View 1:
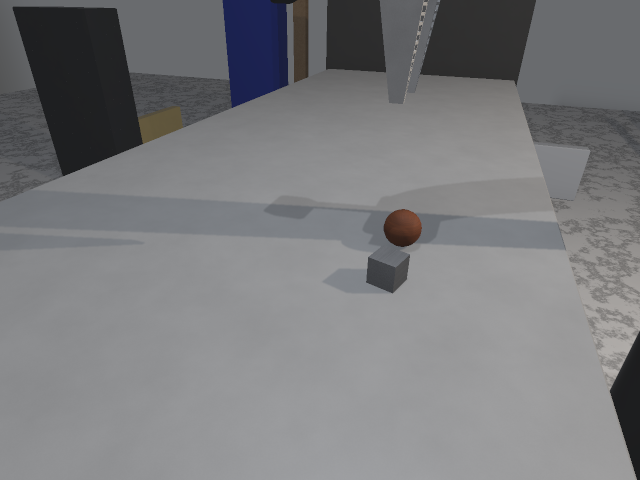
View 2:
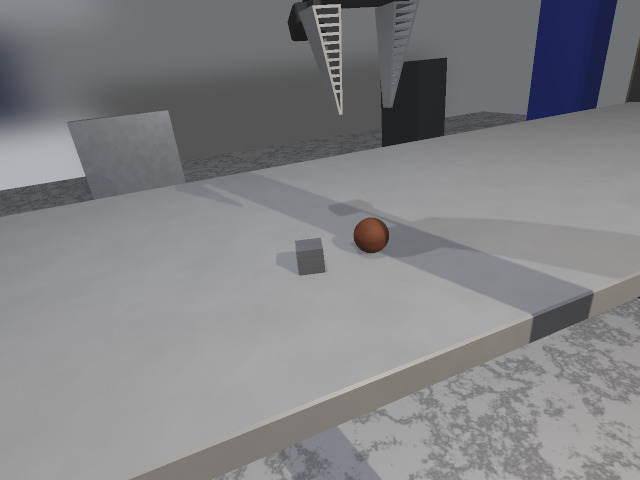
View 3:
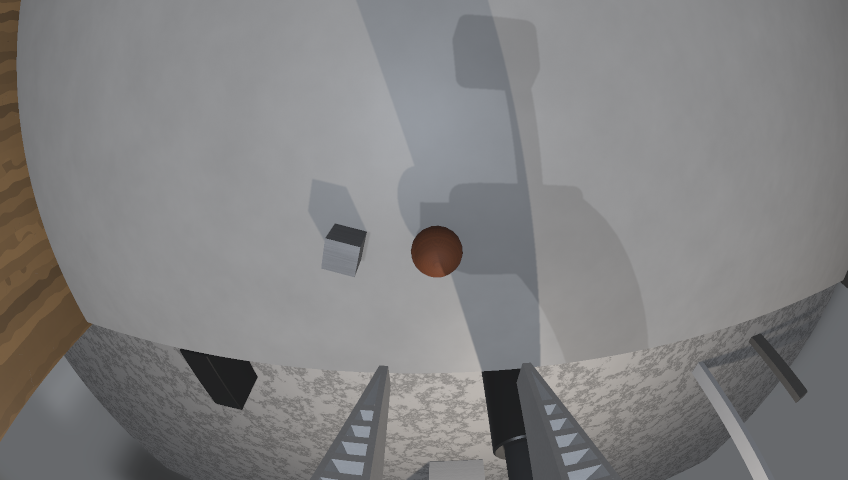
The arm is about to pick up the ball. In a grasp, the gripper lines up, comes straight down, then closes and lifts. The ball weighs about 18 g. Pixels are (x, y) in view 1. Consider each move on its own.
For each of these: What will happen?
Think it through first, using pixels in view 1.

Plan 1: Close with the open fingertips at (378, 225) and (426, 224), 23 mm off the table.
Way in: clear.
The fingers overlap it by 15 mm from their tips.
Width at the pads: 37 mm
Once gripped, the pads press on it about 10° from head-on.
Weight: about 18 g
Center of mass: (402, 228), 1 mm horizontally from the middle of where it's gripped
The pads can hold that.
Answer: It's held firmly, and lifts cleanly.

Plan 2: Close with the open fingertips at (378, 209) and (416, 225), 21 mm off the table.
Way in: a finger hits the ball at (415, 215).
Answer: A finger hits the ball on the way in.
